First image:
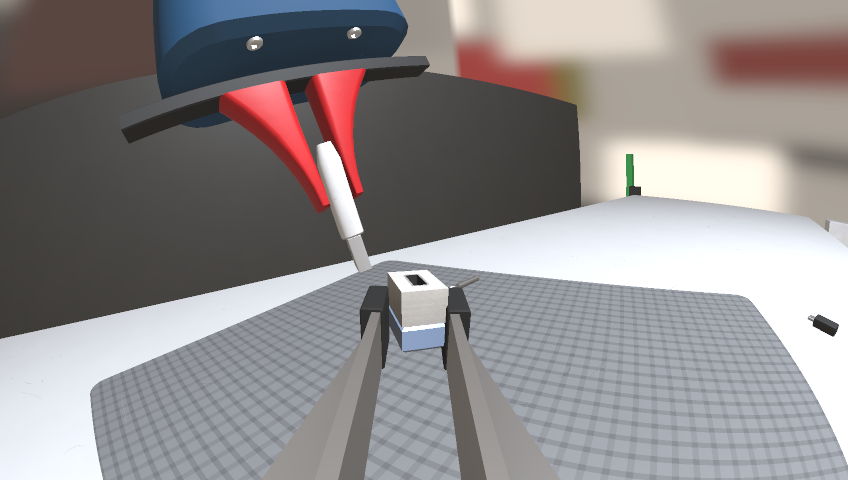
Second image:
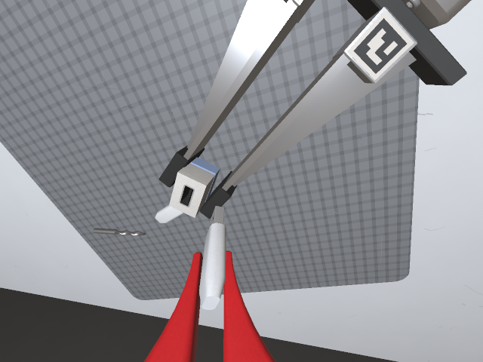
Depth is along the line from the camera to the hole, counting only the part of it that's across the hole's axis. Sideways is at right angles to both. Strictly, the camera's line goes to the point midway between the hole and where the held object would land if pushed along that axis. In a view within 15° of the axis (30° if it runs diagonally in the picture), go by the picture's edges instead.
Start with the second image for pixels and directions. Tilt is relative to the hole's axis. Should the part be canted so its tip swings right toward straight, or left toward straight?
Right
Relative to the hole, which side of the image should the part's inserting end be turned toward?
Right
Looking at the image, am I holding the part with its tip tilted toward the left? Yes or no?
Yes
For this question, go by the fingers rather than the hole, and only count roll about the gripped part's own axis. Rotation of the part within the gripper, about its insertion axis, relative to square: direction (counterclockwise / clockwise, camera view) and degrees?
clockwise, 19.7°
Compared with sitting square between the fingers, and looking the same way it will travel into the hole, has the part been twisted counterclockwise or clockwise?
clockwise
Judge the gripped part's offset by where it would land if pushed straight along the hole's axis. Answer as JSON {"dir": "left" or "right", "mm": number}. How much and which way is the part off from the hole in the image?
{"dir": "right", "mm": 18.5}
